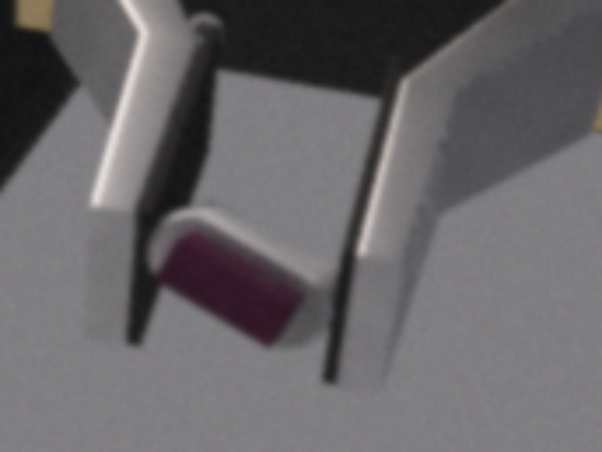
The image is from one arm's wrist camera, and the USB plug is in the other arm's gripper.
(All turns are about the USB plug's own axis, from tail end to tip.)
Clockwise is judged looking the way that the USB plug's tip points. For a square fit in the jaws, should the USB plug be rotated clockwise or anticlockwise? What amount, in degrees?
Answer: 20.0° clockwise
